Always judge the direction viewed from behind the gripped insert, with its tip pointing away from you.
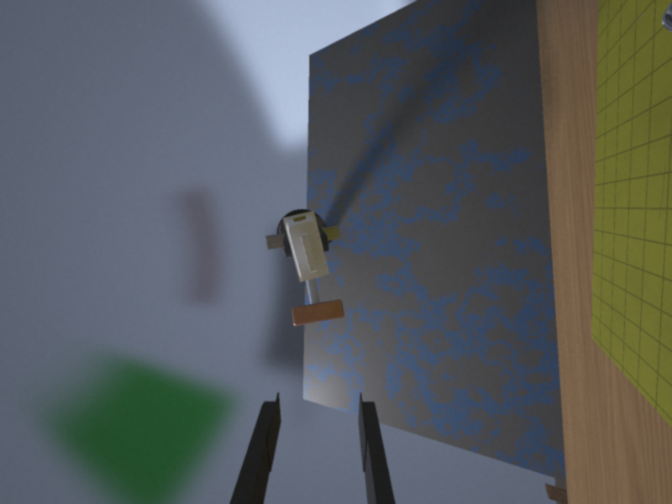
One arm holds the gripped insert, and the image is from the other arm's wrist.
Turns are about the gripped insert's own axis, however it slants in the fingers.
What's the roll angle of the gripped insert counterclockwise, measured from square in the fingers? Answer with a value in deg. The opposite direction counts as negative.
-6
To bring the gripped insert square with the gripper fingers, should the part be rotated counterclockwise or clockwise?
counterclockwise
